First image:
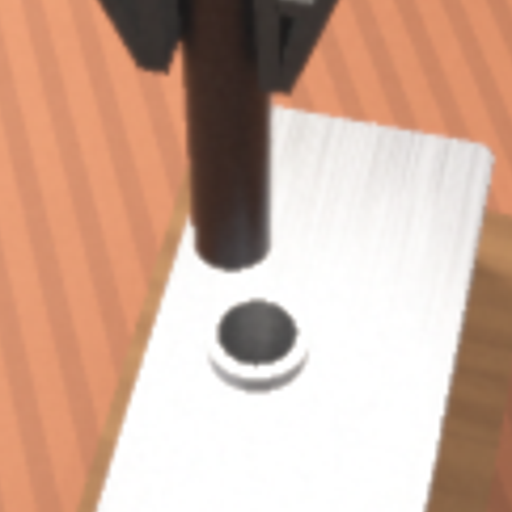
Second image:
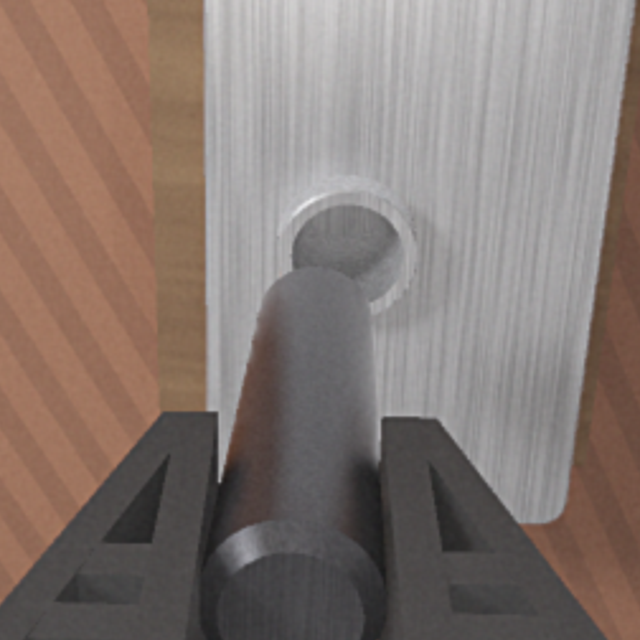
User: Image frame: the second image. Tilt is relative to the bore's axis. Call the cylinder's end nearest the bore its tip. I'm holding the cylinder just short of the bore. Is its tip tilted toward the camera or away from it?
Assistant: Away from the camera.

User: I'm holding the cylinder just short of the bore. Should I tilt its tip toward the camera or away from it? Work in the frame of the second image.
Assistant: Toward the camera.

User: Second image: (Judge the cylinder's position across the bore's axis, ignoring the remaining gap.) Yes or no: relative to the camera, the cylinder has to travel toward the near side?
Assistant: No

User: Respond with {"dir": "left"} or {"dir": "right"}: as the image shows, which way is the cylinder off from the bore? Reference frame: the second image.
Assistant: {"dir": "left"}
